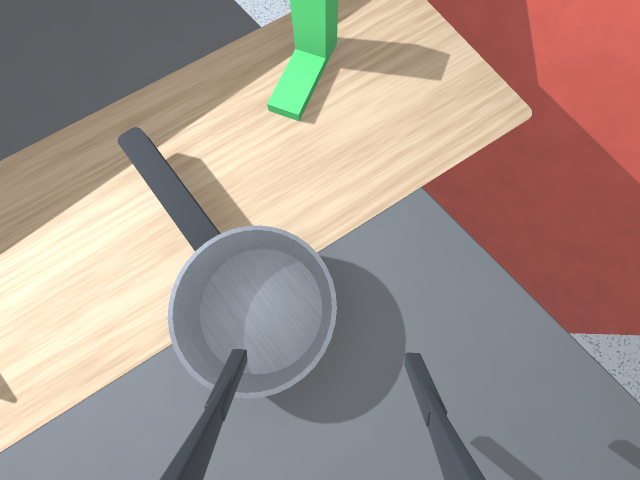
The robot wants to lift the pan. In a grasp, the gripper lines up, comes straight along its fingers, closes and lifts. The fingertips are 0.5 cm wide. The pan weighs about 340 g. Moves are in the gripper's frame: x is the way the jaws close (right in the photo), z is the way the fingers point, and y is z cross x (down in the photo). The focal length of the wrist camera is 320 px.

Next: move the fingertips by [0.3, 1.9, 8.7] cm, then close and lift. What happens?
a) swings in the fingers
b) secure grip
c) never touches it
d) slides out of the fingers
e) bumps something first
a
